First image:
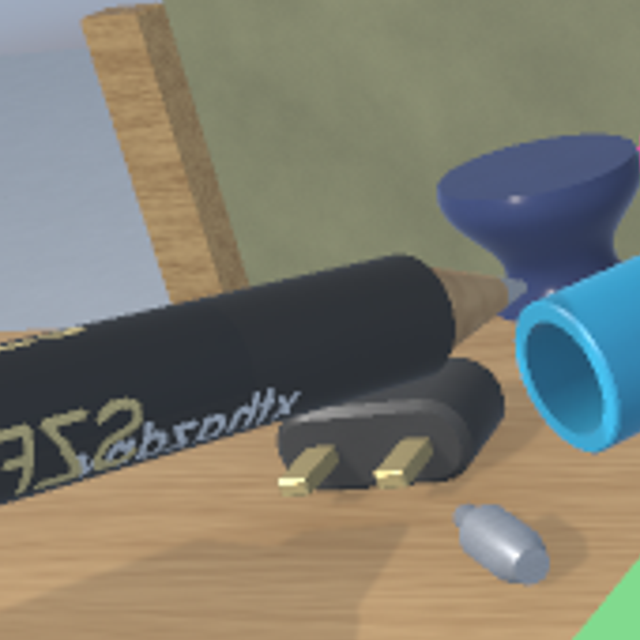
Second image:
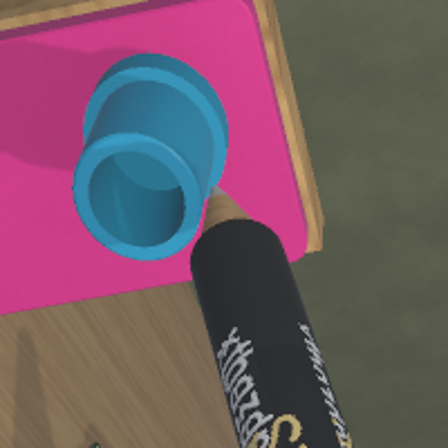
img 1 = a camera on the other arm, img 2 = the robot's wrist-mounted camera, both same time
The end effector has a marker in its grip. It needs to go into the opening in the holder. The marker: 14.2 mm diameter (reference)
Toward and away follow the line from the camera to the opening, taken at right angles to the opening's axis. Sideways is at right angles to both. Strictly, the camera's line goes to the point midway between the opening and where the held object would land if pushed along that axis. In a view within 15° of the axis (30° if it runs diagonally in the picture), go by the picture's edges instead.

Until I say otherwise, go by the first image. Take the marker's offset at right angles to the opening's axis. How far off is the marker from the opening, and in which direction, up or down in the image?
12.2 mm up

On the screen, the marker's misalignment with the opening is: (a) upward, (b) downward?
(a) upward

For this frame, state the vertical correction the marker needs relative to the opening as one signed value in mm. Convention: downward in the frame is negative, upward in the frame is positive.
-12.2 mm

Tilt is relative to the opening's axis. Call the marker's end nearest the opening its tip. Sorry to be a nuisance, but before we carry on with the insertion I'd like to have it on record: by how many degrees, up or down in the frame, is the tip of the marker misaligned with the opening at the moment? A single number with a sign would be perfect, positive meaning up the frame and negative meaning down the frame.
-5.8°

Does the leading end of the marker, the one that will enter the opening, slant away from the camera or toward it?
away

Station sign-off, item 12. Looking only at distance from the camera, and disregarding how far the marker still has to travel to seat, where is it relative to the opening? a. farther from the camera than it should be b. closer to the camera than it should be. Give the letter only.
b

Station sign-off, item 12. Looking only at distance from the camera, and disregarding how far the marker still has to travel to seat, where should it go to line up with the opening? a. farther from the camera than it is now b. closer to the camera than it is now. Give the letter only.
a
